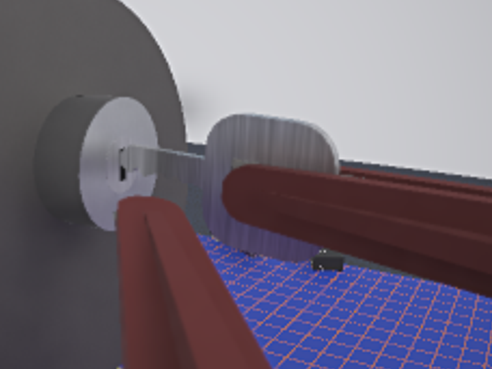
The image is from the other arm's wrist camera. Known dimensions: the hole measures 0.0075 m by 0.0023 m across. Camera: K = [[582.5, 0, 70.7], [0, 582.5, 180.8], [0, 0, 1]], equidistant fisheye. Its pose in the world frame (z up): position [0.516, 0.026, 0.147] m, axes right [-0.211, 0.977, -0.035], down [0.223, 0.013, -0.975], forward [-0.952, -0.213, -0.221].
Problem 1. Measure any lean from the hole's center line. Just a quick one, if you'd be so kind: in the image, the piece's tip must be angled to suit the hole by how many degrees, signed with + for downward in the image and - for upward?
+4°
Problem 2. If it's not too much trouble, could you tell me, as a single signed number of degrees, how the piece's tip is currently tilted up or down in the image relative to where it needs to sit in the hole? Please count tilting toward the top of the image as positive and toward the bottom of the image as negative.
+4°
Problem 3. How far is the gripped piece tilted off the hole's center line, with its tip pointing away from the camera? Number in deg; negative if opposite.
0
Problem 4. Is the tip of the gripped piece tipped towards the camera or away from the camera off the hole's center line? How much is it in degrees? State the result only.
0°
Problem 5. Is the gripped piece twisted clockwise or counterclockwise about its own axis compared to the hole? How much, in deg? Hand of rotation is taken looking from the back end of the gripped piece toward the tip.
Hard to tell from this view: somewhere between 16° clockwise and 13° counterclockwise. I'd look again from closer, or from another side.
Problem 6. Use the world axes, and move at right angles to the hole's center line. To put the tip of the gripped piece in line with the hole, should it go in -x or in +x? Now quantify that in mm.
-x, 0.7 mm
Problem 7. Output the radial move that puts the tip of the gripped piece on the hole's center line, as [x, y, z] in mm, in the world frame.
[-0.7, 0.4, -1.8]
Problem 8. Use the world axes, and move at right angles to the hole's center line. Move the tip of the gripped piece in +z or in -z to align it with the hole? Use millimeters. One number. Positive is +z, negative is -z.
-1.8
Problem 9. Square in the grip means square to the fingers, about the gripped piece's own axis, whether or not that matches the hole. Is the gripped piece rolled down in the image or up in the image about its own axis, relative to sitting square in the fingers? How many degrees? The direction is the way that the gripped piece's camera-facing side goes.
Hard to tell from this view: probably between 21° up and 8° down. A closer look or another angle would help.
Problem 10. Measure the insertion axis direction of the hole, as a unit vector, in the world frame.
[-0.48, -0.88, 0.00]
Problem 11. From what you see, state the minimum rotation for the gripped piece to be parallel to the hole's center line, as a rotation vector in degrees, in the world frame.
[3, -2, 1]
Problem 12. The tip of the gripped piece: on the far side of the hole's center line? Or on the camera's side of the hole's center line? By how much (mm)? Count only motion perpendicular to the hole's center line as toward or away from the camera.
Camera's side, 1.1 mm
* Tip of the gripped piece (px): [121, 157]
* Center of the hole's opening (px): [122, 164]
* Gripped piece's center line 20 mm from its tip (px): [197, 173]
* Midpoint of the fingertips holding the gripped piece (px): [234, 184]
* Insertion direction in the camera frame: [-0.76, -0.12, 0.64]
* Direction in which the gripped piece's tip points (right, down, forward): [-0.75, -0.18, 0.64]
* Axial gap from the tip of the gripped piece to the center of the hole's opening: 0.2 mm
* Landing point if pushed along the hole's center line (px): [120, 157]
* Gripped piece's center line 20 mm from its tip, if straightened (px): [198, 166]
